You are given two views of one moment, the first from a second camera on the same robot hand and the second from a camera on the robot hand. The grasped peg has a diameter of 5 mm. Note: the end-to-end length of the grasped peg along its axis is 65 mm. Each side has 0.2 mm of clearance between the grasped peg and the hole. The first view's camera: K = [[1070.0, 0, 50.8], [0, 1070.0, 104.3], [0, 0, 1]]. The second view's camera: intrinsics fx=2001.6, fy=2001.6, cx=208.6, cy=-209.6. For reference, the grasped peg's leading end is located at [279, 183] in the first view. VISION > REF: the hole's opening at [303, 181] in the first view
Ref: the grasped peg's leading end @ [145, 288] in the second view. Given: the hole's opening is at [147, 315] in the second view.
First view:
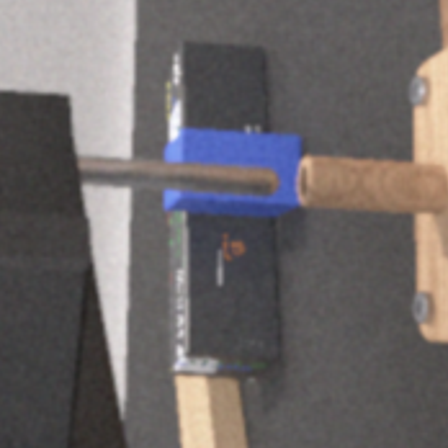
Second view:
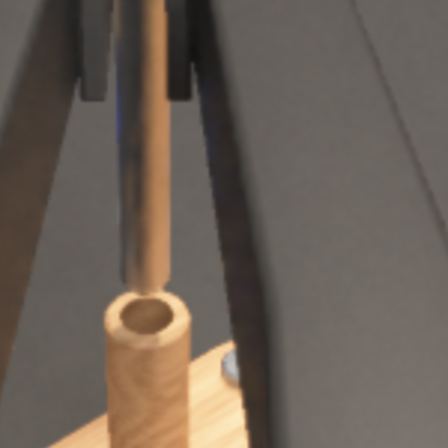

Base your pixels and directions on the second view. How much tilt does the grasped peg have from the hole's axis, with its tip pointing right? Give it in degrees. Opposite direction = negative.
0
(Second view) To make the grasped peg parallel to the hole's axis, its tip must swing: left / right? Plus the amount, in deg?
0°
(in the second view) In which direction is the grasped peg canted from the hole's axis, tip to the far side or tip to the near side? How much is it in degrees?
0°
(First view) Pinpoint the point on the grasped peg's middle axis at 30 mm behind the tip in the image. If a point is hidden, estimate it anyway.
[102, 171]
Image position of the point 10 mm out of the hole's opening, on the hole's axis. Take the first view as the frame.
[245, 177]
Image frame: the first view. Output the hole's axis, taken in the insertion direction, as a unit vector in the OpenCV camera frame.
[1.00, 0.06, 0.03]
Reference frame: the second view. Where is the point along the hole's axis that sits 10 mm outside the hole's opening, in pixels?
[145, 238]
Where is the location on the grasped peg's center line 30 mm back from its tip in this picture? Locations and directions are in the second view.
[142, 40]
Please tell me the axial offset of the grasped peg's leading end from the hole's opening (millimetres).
4.3 mm
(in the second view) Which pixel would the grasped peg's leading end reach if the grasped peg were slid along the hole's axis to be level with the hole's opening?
[145, 321]
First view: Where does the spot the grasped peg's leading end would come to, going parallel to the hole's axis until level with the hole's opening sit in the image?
[304, 184]
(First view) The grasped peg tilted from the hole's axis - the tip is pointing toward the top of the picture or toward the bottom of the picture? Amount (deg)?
0°
